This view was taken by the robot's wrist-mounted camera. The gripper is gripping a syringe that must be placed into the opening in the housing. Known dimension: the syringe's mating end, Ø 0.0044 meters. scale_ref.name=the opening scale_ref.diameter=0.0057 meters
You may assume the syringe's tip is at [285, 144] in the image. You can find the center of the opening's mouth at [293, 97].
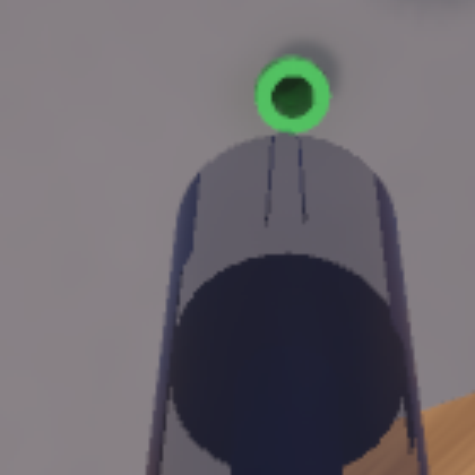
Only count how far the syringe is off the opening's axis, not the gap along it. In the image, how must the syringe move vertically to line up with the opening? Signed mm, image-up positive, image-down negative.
+0.9 mm
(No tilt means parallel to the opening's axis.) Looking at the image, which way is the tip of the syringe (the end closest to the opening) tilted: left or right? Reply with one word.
right
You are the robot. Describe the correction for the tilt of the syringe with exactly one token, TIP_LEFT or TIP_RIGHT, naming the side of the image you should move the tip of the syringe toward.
TIP_LEFT
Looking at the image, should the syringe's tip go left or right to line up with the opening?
right
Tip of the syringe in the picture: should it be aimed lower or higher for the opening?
lower
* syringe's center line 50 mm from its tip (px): [286, 399]
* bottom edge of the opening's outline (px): [292, 118]
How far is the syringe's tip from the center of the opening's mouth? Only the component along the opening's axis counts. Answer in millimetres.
Hard to tell from nearly end-on: roughly 12 to 33 mm. A look from the side would help.
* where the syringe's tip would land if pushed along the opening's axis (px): [270, 104]
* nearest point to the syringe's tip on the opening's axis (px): [311, 136]
